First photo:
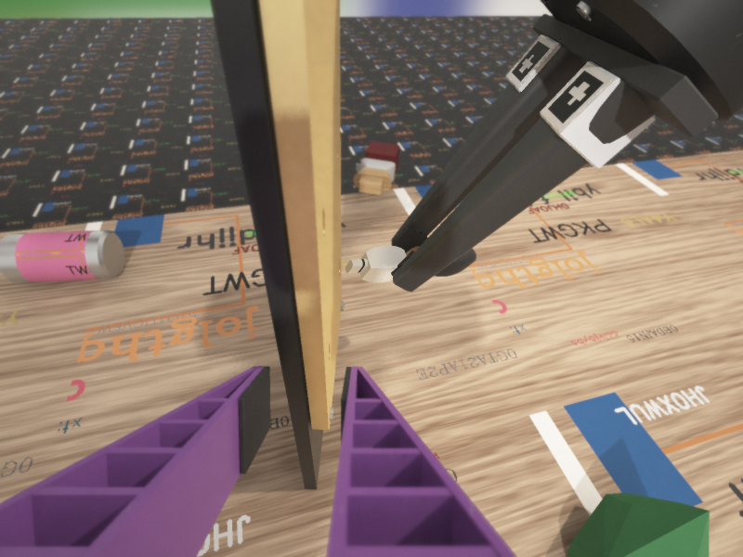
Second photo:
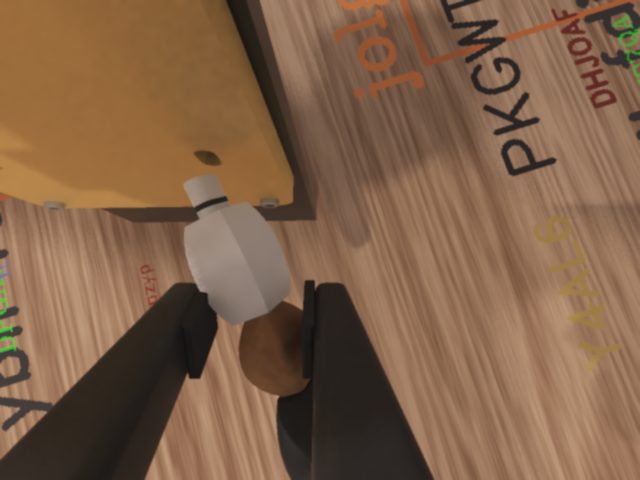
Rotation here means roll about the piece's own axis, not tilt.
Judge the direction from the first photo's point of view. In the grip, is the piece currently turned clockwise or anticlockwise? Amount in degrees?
clockwise, 19.7°
